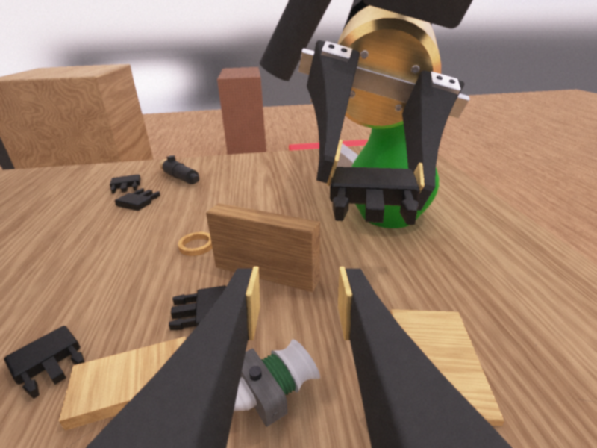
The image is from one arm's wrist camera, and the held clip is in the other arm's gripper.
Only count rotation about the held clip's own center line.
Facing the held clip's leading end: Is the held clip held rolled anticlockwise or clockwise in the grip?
anticlockwise
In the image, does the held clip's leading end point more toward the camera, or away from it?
toward
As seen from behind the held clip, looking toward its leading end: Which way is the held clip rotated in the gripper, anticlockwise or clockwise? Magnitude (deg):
clockwise, 16°
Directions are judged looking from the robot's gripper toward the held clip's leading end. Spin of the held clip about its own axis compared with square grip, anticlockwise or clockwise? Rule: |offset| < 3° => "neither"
clockwise
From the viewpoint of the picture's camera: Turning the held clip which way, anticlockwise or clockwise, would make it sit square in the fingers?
clockwise
